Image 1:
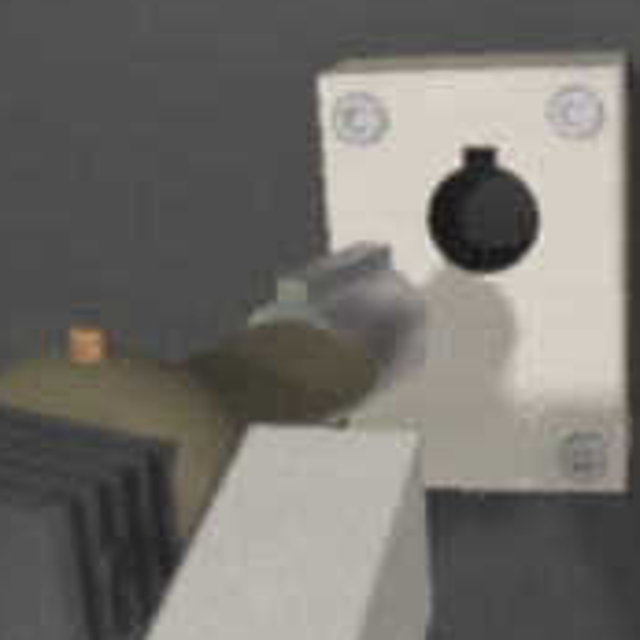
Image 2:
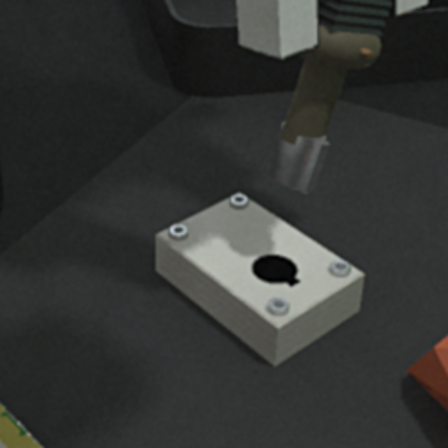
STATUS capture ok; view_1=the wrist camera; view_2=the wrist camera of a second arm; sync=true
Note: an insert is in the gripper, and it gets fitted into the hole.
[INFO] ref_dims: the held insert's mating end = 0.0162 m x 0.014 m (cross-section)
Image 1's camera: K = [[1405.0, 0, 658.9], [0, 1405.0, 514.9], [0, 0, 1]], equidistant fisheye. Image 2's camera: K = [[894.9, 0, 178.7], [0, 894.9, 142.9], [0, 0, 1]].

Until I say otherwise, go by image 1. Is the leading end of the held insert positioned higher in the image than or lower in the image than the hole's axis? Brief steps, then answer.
Tip at x=379, y=321, hole at x=482, y=219
Gap along the axis ≈ 28.5 mm
Pushed straight in, it lands at x=425, y=253
Its miss has a component of 33.2 px down in the image
Scale that way ≈ 7.47 px/mm
Offset = 33.2 / 7.47 = 4.4 mm
=> lower
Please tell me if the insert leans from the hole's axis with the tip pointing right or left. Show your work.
Tip at x=379, y=321
50 mm back along its center line: x=76, y=495
If it were straight, that would be at x=250, y=518
The difference has a component of 184.5 px left
At about 11.22 px/mm, that's 184.5 / 11.22 = 16.4 mm
Its back end leans asin(16.4 / 50) = 19° that way, so its tip points right
=> right
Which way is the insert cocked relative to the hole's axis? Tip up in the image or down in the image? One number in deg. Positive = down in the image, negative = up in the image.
1
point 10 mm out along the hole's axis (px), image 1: x=471, y=239
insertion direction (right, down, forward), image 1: [0.03, -0.44, 0.90]
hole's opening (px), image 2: x=274, y=268
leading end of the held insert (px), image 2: x=287, y=180
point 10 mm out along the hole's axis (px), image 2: x=276, y=244
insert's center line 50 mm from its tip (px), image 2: x=340, y=26
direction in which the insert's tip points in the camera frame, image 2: [-0.26, 0.91, 0.33]
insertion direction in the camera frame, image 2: [0.00, 0.85, 0.53]
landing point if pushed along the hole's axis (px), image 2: x=281, y=252
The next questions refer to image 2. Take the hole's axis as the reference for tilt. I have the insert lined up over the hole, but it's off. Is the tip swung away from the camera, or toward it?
Toward the camera.
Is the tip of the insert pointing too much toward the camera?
Yes
